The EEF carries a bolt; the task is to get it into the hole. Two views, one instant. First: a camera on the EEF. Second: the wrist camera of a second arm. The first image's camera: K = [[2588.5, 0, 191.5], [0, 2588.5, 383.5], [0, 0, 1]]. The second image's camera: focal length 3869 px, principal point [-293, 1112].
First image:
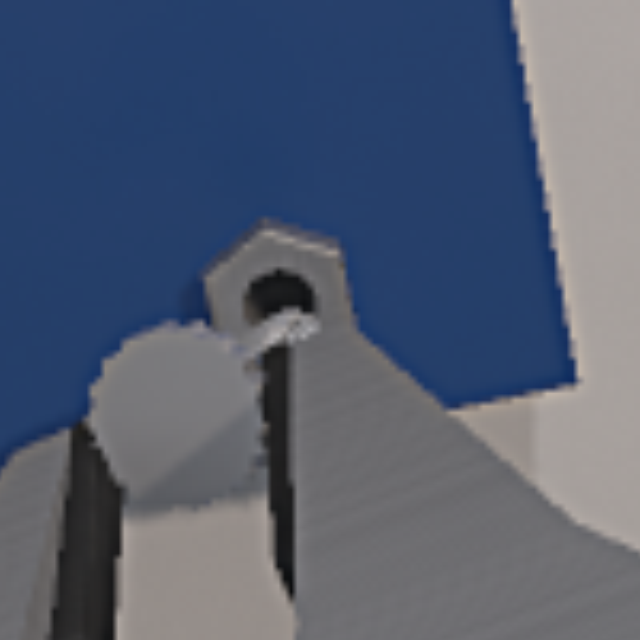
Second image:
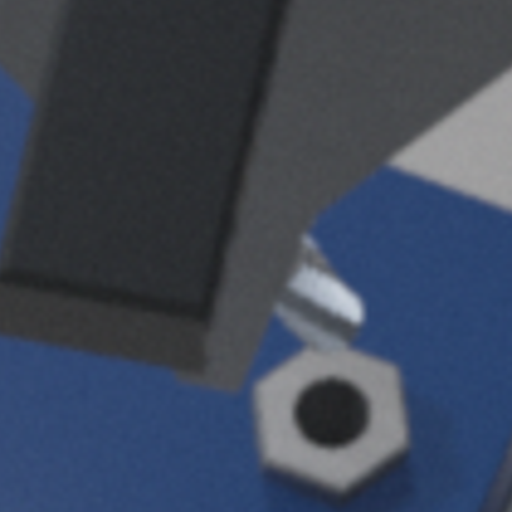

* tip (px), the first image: [293, 341]
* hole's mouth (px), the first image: [279, 305]
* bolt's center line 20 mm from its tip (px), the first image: [224, 387]
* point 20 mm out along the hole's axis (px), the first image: [288, 394]
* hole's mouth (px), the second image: [332, 413]
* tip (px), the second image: [330, 321]
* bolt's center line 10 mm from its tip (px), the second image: [297, 283]
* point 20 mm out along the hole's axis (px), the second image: [353, 304]
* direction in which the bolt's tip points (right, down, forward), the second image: [0.38, 0.09, 0.92]
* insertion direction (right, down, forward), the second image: [0.08, 0.22, 0.97]
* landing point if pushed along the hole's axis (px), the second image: [317, 394]
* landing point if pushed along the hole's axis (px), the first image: [287, 284]
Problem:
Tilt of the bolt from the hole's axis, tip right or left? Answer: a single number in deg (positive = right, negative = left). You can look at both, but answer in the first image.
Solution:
15
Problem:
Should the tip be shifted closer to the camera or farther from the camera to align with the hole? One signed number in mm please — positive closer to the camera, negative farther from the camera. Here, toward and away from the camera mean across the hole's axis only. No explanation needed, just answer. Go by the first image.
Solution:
-1.8
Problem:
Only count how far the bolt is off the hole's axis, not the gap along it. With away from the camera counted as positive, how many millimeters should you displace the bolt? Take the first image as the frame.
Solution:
1.8 mm
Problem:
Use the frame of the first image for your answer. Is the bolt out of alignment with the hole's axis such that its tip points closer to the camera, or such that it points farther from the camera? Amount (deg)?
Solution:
12° farther
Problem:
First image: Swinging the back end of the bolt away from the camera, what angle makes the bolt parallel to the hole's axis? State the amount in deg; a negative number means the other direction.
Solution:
12
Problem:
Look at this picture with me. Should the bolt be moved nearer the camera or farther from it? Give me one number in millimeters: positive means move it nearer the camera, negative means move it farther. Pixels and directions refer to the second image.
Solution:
+1.3 mm
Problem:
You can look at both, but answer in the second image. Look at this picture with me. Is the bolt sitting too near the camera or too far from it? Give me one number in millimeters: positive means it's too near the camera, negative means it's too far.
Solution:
-1.3 mm
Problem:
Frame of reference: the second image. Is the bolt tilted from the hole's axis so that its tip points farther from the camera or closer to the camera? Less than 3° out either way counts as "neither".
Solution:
farther
